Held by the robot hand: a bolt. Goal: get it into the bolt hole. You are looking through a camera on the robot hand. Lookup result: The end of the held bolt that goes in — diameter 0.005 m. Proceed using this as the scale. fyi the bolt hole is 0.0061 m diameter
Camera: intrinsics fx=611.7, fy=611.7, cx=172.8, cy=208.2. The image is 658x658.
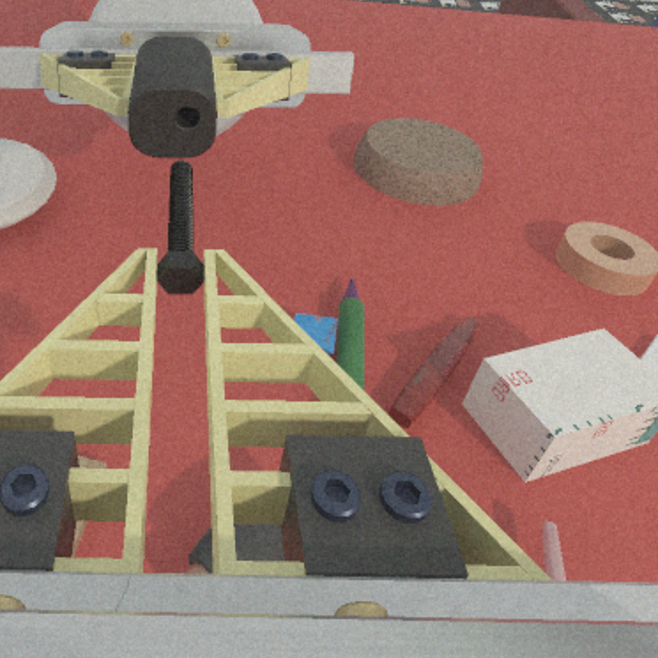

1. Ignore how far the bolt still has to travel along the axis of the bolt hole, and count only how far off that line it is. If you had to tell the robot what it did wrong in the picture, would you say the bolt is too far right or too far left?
I'd say it's too far left.

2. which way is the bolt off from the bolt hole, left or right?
left

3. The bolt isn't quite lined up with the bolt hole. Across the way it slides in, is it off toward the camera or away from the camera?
toward

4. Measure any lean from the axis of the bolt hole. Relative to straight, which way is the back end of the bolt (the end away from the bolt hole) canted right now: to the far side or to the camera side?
Far side

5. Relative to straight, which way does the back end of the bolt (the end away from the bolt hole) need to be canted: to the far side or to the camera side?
Camera side

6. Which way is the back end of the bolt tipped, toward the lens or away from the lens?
Away from the lens
